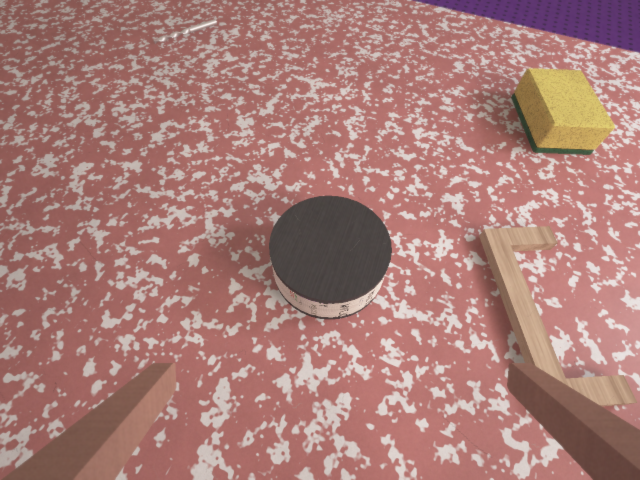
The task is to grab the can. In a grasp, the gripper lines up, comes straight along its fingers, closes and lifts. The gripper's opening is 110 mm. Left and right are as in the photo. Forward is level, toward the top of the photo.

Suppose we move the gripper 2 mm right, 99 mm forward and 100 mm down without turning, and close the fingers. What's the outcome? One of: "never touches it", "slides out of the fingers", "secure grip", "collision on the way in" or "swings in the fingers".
secure grip

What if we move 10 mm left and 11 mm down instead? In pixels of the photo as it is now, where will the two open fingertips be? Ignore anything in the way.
(157, 381) and (465, 381)

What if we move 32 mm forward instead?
(194, 285) and (483, 286)

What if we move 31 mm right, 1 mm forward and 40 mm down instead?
(280, 392) and (534, 392)
